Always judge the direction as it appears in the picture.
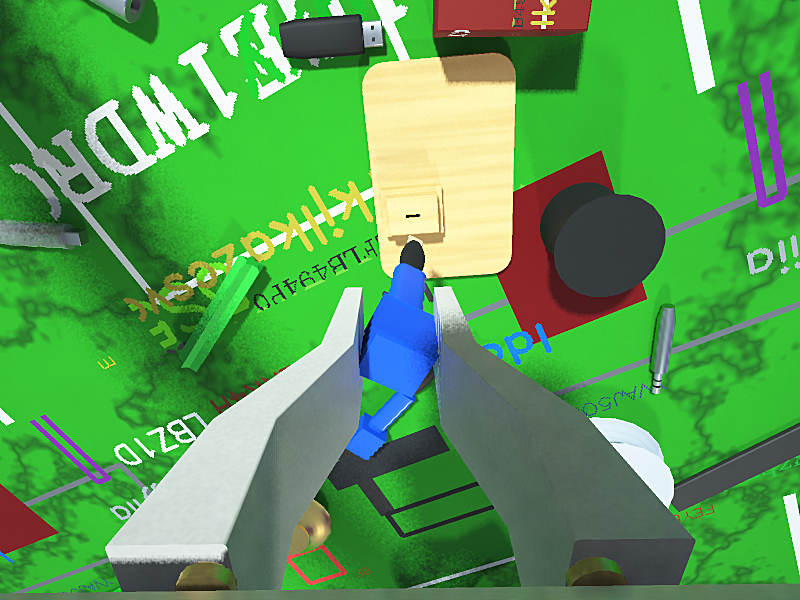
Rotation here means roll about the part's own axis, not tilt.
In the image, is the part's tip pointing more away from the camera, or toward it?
away

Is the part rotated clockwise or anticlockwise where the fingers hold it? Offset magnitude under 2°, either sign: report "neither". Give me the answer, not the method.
clockwise
